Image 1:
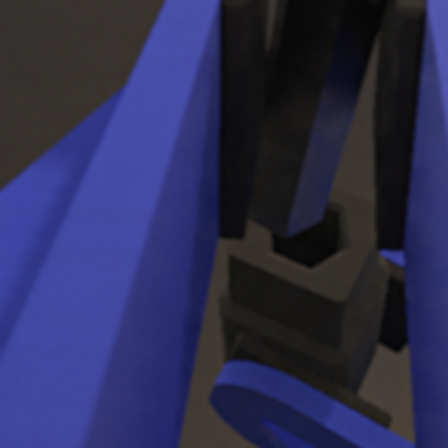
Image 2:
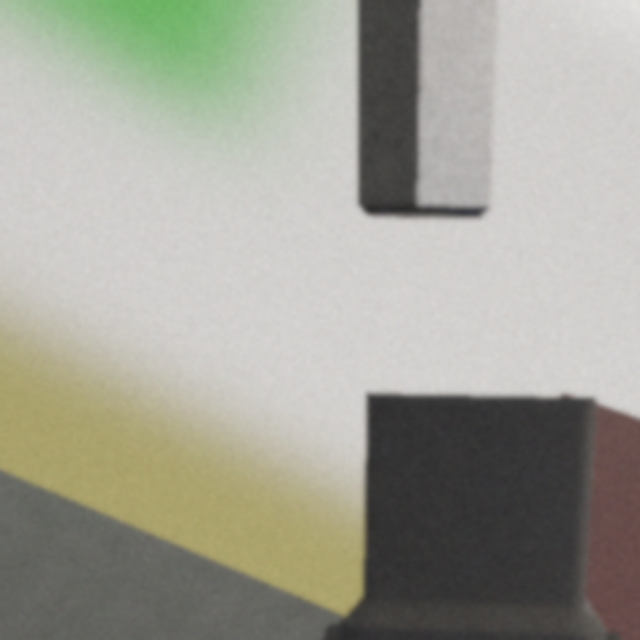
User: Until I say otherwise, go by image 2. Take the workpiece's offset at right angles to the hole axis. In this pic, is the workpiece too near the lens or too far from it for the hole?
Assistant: Too far
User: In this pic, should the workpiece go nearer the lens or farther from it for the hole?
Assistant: Nearer
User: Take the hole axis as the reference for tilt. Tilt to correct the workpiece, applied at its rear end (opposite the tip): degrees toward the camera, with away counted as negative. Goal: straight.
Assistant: -7°
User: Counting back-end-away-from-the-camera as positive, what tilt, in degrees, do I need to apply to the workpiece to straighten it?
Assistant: 7 degrees
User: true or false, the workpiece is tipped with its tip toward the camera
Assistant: false
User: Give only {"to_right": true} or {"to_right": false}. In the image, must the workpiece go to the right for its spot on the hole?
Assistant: {"to_right": true}
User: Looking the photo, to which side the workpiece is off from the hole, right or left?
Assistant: Left
